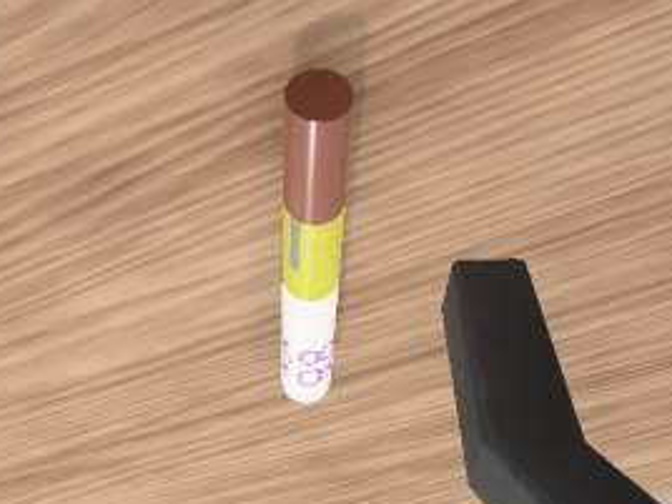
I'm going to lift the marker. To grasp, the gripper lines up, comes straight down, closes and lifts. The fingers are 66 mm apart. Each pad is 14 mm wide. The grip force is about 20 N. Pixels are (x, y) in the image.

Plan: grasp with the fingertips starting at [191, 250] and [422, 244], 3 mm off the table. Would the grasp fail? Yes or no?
No
